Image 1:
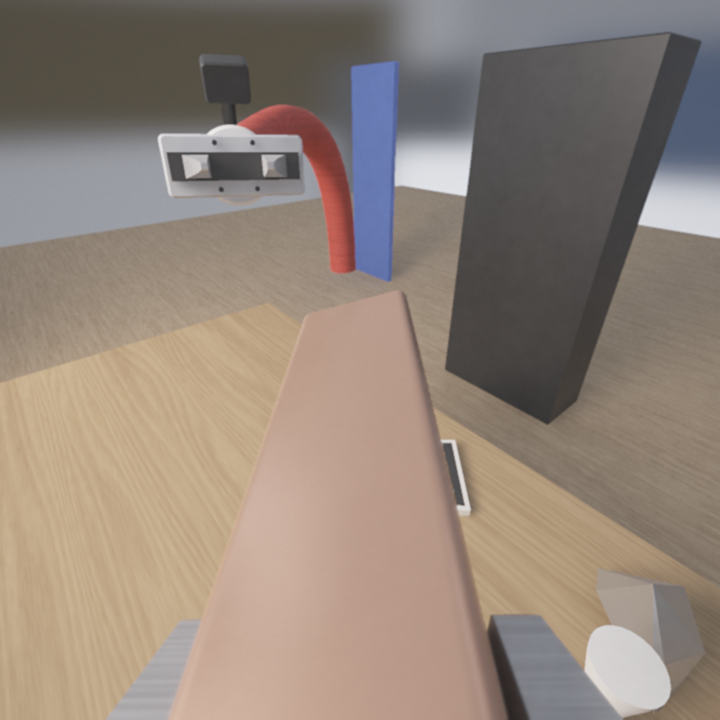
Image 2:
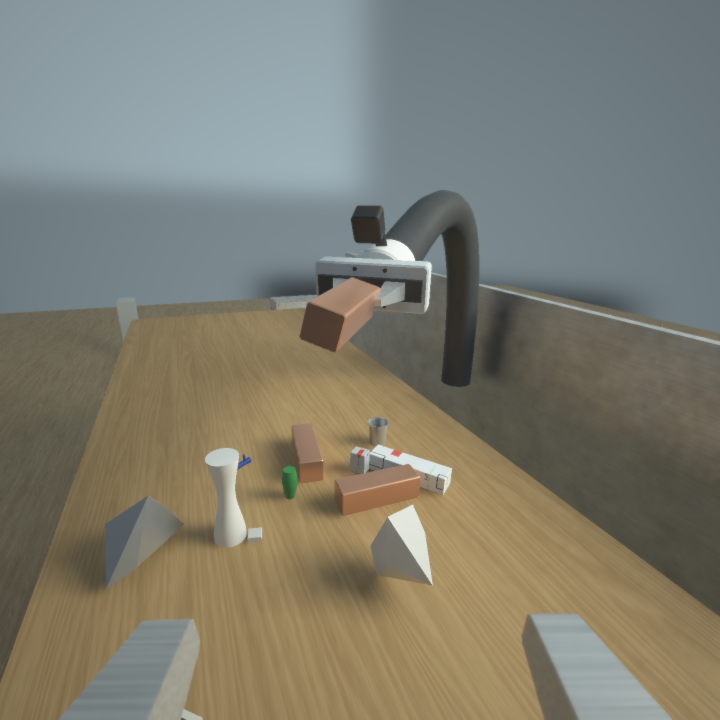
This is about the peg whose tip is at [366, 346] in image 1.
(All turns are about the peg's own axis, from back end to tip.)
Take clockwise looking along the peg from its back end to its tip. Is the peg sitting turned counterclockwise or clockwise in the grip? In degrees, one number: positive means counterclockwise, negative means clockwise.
16
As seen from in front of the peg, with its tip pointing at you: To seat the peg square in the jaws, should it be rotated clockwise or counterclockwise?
counterclockwise
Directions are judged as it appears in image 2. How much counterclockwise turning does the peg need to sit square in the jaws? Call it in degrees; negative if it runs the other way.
16
